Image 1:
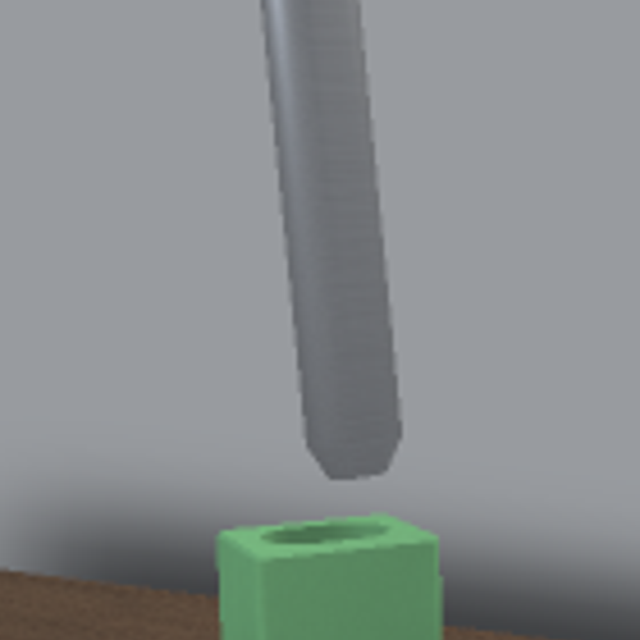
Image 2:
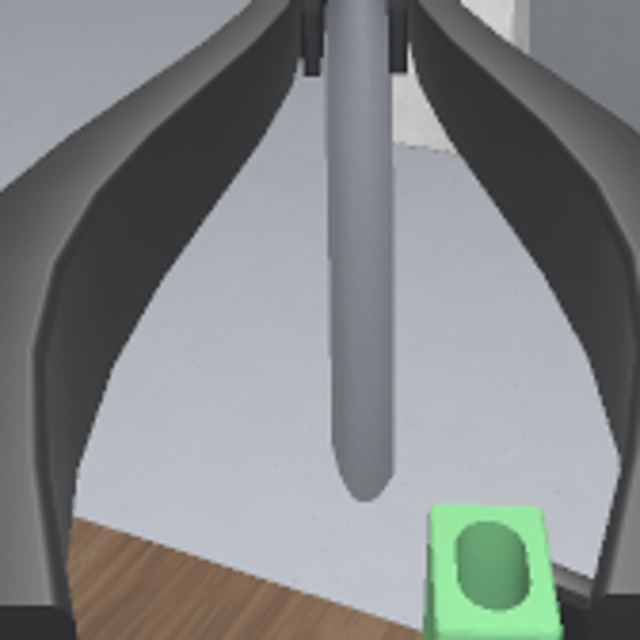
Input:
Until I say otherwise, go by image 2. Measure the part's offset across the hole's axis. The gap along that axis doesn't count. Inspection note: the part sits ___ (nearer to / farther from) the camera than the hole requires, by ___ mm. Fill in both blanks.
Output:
Farther from, 8 mm
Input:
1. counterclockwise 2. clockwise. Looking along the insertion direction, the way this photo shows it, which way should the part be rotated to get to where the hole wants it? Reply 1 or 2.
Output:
2
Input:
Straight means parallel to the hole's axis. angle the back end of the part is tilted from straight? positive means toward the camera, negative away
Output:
+3°
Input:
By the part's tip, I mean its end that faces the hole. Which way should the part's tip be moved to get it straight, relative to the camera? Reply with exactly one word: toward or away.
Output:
toward
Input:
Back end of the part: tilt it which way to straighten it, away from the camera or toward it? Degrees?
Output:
Away from the camera, 3°
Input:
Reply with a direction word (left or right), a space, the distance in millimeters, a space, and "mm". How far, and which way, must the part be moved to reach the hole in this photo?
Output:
right 17 mm
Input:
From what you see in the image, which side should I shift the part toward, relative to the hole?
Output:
The right
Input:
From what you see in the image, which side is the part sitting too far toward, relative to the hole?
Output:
The left
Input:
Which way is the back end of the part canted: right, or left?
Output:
It's canted left.
